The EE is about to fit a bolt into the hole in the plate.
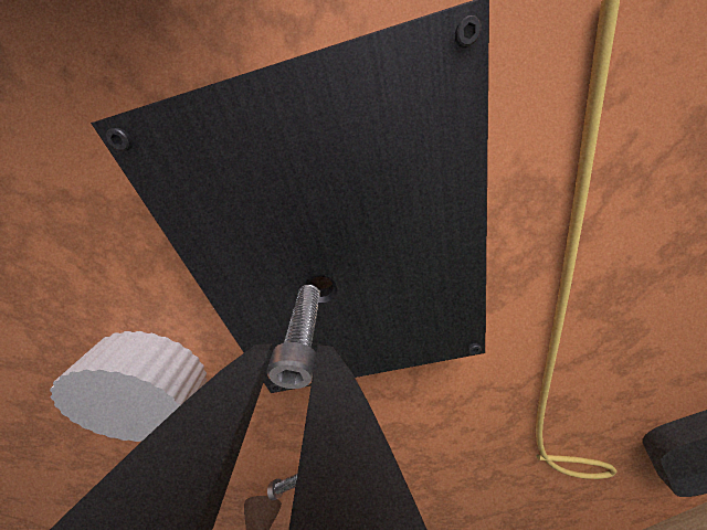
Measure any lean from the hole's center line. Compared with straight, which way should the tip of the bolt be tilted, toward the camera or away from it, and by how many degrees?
Away from the camera, 6°
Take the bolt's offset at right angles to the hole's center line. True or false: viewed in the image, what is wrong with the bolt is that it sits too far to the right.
False
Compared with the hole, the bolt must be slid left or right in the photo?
Right
